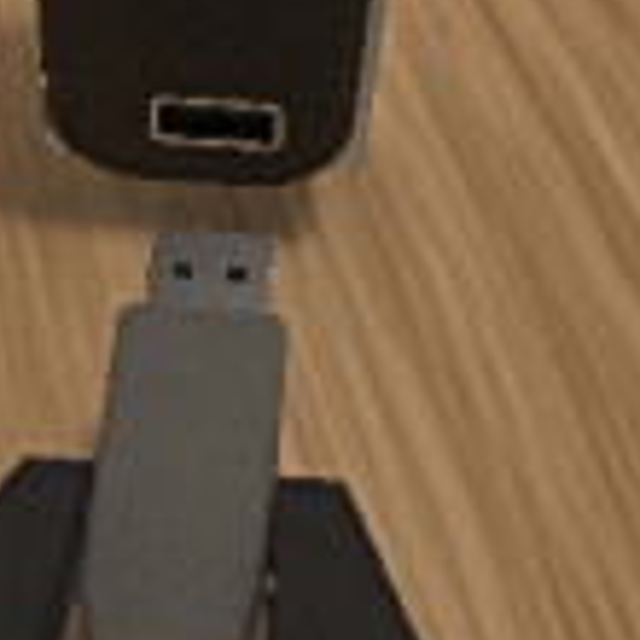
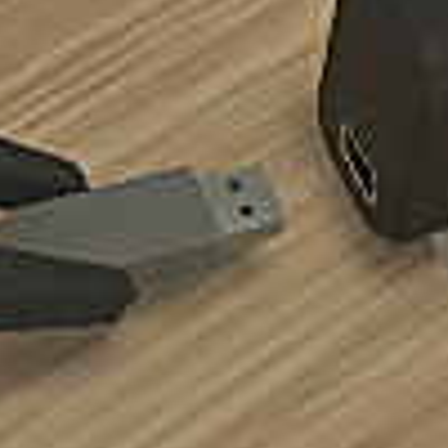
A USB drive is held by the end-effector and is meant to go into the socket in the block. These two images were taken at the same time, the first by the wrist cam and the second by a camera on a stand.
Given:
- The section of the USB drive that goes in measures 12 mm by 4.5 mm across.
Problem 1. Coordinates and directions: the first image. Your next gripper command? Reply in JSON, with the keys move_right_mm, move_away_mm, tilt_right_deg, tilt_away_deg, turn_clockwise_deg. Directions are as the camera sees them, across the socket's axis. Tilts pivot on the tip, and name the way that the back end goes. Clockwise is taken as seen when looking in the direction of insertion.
{"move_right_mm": -1.2, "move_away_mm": -1.8, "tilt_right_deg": 1, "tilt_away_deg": 0, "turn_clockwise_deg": 0}
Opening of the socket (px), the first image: (216, 123)
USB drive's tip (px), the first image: (214, 244)
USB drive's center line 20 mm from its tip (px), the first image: (195, 403)
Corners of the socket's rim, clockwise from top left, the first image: (157, 100), (277, 109), (274, 145), (157, 136)
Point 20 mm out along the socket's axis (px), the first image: (200, 262)
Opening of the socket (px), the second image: (358, 162)
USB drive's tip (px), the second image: (271, 198)
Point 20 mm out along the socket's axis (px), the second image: (247, 192)
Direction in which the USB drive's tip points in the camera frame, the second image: [0.94, -0.24, 0.25]
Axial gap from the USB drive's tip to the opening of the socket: 0.016 m
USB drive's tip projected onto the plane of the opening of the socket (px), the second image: (359, 174)
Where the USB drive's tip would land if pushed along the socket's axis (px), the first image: (226, 136)
